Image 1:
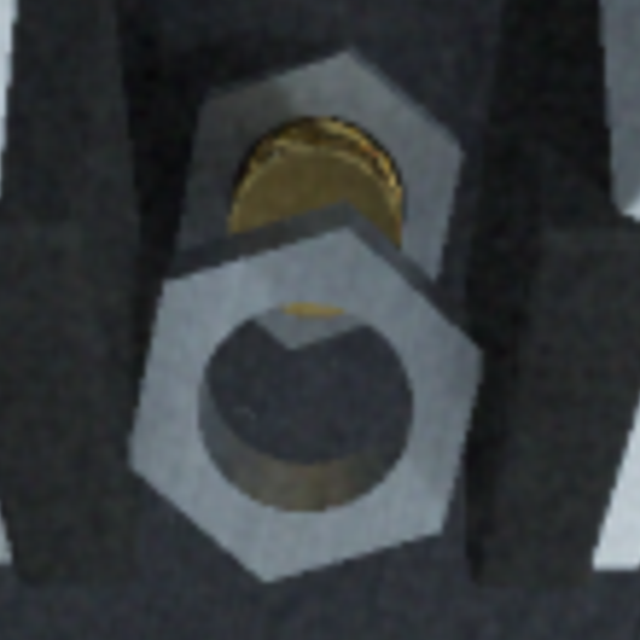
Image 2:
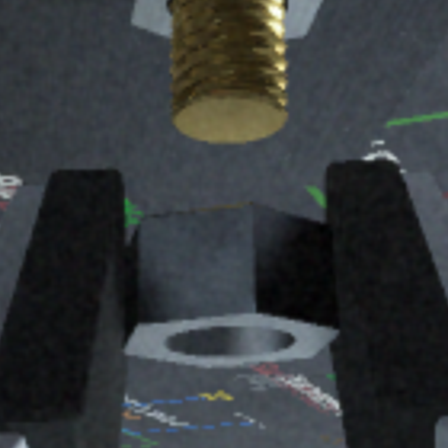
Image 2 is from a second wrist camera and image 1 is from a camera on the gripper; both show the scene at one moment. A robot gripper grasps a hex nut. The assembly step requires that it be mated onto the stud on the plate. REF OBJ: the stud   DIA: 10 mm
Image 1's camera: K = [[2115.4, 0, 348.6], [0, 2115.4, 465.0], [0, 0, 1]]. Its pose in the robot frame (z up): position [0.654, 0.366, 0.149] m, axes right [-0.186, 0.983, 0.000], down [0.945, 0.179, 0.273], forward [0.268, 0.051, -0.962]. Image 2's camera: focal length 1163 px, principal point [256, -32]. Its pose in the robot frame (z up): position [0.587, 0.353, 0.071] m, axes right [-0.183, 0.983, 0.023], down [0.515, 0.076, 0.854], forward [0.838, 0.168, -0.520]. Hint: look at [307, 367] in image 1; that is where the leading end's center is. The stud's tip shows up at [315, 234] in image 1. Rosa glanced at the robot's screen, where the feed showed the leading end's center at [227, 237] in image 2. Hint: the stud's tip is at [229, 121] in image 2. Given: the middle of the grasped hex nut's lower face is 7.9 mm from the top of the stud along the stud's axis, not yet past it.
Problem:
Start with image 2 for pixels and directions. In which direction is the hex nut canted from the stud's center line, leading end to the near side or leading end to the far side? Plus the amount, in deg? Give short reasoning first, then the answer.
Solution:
If it were straight, the hex nut would be seen about 72° from end-on
It's seen about 72° from end-on
Its back end leans 72 - 72 = 0°
Answer: 0°

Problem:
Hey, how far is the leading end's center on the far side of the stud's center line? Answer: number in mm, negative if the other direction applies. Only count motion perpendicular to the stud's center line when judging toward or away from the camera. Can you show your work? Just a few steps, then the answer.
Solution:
Leading end at [227, 237], stud at [229, 121]
Gap along the axis ≈ 7.9 mm
Pushed straight on, it lands at [226, 148]
Its miss has a component of 27.2 px to the far side
Scale that way ≈ 4.69 px/mm
Offset = 27.2 / 4.69 = 5.8 mm
Answer: +5.8

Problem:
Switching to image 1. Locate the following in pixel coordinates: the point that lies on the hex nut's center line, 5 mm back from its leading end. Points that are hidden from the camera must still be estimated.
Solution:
[305, 391]

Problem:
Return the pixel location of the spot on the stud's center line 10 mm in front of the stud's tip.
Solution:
[312, 266]

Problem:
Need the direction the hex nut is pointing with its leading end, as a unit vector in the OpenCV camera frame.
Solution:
[-0.01, -0.28, 0.96]

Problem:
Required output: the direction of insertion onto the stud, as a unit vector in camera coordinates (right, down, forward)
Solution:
[0.00, -0.27, 0.96]

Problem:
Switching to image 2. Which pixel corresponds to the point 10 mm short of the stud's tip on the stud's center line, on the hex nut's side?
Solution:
[230, 239]

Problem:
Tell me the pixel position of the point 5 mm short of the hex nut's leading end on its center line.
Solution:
[228, 298]

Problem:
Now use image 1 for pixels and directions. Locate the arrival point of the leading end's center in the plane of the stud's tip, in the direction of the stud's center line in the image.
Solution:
[309, 335]
